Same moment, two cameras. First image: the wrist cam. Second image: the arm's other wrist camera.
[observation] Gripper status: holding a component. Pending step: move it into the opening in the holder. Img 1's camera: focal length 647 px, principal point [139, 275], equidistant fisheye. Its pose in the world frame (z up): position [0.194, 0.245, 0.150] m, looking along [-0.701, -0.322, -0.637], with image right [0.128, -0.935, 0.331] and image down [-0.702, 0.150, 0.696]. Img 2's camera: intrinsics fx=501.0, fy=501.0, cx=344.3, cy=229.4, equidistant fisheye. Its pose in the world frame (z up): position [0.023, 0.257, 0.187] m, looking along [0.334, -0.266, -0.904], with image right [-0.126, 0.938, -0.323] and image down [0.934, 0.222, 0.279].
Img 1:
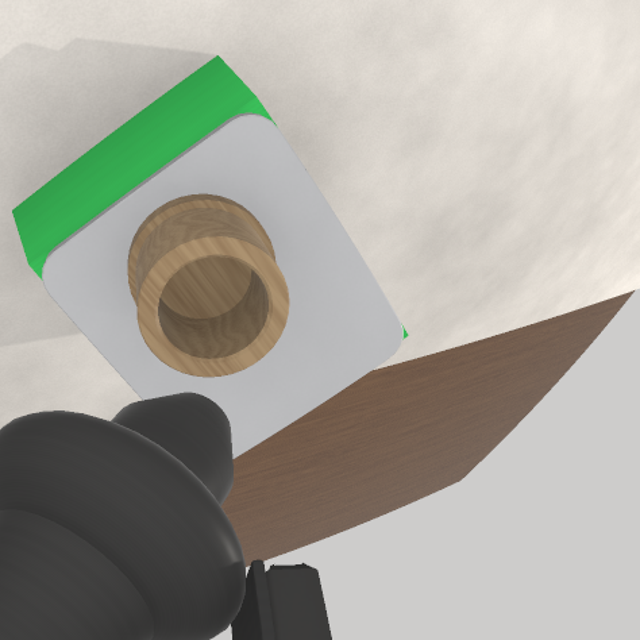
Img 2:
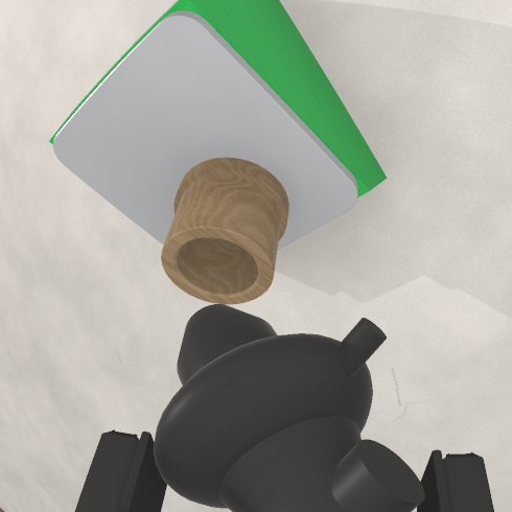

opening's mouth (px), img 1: [214, 311]
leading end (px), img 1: [198, 422]
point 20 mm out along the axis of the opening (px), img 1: [226, 352]
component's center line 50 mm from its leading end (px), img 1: [43, 611]
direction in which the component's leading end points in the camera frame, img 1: [0.51, -0.41, 0.75]
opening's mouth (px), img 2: [216, 269]
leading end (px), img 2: [211, 326]
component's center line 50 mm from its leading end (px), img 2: [306, 491]
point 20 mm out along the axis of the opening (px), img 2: [203, 322]
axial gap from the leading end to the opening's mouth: 28.5 mm
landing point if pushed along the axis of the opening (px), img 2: [230, 244]
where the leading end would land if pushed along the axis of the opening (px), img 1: [186, 353]

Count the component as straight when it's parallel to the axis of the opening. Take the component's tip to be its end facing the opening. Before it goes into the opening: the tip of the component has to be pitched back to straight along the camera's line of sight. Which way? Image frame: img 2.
Toward the lens

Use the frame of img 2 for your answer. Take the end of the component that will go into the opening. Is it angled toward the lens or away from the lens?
Away from the lens

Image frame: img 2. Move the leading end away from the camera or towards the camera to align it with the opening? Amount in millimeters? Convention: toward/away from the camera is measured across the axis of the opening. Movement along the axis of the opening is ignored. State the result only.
away, 12.1 mm

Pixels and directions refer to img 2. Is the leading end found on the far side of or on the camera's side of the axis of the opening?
camera's side

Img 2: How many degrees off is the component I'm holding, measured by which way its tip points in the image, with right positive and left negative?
-27.3°

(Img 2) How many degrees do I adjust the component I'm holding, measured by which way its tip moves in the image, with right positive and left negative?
27.3°

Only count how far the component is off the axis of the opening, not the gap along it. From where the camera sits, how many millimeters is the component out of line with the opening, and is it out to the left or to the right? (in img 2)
2.2 mm, to the right

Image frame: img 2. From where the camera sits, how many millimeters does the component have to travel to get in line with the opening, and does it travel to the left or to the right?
2.2 mm, to the left
